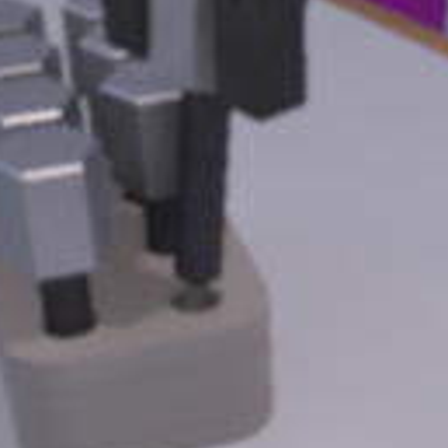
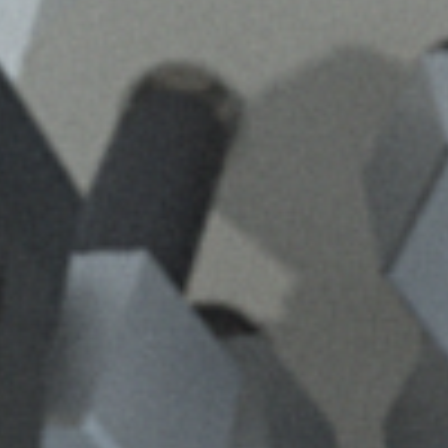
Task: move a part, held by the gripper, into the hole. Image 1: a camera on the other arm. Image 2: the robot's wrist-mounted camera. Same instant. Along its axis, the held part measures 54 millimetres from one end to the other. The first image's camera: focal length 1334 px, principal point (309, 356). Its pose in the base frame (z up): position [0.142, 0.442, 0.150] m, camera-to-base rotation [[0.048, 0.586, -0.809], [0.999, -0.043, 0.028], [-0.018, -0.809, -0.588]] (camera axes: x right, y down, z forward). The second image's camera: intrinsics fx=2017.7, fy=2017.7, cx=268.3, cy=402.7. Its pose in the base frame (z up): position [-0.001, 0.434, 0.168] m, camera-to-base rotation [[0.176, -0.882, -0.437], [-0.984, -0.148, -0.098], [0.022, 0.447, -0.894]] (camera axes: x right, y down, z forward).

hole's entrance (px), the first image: (195, 297)
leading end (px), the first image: (197, 278)
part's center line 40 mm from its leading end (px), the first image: (208, 45)
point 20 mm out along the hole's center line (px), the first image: (186, 193)
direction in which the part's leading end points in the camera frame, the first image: [-0.09, 0.86, 0.51]
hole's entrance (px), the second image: (182, 124)
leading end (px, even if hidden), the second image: (173, 136)
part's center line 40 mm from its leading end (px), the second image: (71, 417)
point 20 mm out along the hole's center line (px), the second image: (176, 223)
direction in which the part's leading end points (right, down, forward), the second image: [0.10, -0.50, 0.86]
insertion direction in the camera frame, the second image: [-0.02, -0.45, 0.89]
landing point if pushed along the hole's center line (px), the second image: (174, 118)
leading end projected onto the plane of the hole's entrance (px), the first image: (198, 298)
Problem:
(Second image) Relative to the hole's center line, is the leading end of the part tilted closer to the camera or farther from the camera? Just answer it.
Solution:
closer
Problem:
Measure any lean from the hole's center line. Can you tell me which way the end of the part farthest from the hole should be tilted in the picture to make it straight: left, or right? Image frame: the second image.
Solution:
Right
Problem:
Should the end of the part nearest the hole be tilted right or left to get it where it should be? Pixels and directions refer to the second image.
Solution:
left
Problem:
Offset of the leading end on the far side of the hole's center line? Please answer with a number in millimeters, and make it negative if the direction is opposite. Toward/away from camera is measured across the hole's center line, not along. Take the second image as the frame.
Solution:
0
